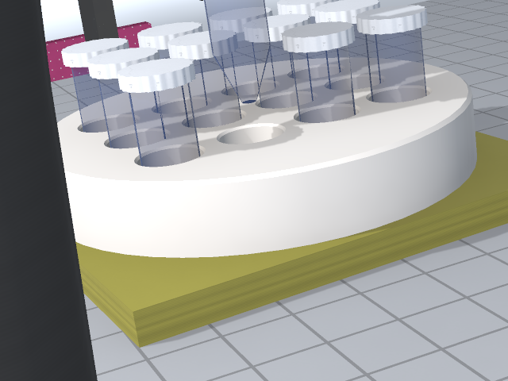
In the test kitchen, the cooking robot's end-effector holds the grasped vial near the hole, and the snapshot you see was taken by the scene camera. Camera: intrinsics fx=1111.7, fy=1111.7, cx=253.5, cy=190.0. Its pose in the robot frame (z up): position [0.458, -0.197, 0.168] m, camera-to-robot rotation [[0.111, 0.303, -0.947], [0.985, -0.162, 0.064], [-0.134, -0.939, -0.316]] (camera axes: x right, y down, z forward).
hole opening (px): [251, 133]
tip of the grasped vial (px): [249, 101]
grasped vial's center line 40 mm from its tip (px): [235, 5]
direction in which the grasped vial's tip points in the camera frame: [0.14, 0.95, 0.29]
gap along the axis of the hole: 13 mm
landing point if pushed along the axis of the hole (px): [253, 131]
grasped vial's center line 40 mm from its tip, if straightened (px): [235, 6]
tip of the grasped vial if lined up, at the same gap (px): [246, 103]

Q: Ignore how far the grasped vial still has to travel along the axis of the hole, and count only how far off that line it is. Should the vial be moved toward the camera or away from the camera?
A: toward the camera

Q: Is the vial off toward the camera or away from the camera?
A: away from the camera

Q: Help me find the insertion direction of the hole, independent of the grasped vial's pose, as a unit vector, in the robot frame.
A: [0.00, 0.00, -1.00]

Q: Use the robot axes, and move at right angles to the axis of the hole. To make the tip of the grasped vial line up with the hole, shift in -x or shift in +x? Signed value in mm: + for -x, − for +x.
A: -3

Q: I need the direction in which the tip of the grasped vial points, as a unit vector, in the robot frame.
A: [0.02, 0.01, -1.00]

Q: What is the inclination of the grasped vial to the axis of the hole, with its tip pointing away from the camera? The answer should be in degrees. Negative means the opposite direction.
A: -1

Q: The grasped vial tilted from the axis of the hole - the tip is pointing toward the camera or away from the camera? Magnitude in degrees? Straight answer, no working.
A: toward, 1°

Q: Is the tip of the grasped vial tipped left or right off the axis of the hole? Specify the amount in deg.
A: 0°

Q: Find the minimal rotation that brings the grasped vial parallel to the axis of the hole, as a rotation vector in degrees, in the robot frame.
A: [0, 1, 0]
